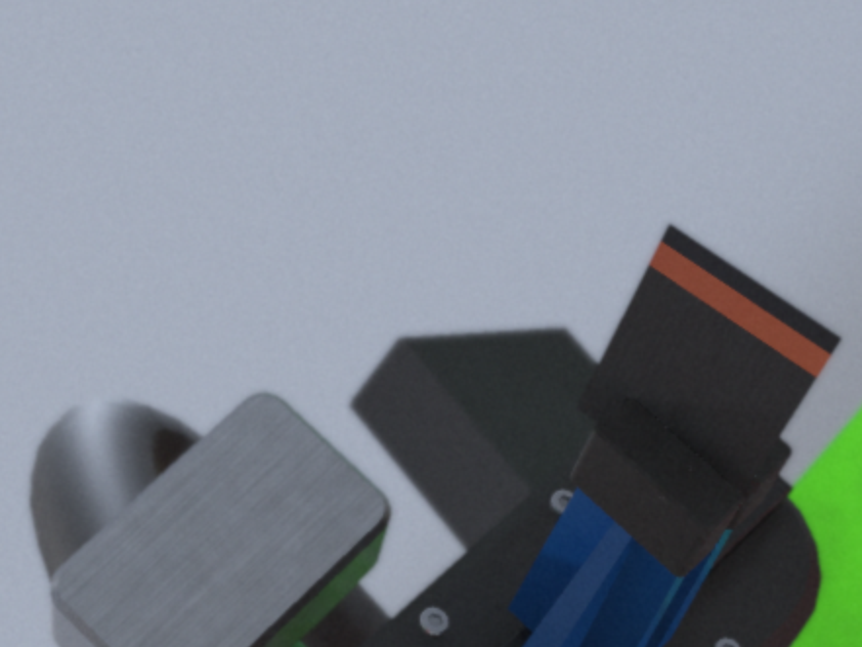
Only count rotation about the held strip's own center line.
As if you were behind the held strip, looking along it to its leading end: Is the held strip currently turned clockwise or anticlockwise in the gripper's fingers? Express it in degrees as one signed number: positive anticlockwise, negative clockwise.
-9

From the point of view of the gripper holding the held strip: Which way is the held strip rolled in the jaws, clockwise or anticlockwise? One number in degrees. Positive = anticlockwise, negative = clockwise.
-9

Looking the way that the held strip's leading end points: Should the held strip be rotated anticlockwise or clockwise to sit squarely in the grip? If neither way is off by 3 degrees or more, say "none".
Anticlockwise
